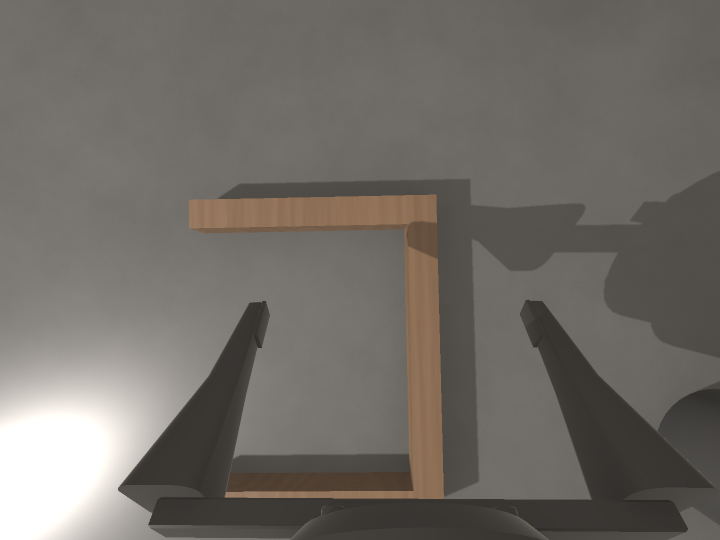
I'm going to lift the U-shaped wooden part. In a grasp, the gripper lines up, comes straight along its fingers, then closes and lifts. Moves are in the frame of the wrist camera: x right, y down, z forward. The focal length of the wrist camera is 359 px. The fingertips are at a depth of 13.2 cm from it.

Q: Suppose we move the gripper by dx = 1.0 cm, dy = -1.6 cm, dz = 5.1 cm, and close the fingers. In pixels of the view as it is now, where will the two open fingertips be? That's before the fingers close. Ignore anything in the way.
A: (313, 265) and (496, 264)

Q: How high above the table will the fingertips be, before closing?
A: 1.5 cm

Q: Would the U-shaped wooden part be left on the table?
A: No
